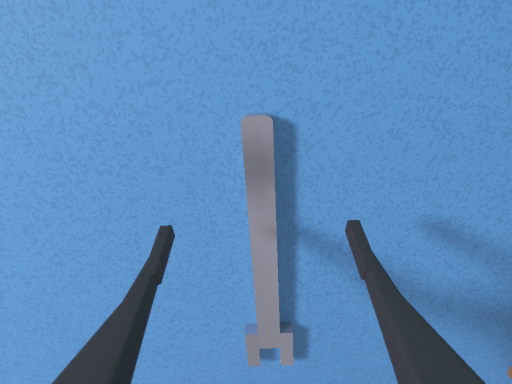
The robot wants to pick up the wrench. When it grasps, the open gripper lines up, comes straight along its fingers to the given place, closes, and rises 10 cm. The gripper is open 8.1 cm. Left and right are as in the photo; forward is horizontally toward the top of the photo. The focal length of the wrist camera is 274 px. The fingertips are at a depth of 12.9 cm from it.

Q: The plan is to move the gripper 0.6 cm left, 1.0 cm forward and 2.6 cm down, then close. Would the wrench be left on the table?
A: Yes.

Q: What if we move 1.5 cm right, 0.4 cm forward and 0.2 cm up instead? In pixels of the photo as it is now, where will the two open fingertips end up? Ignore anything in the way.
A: [204, 225] and [381, 220]
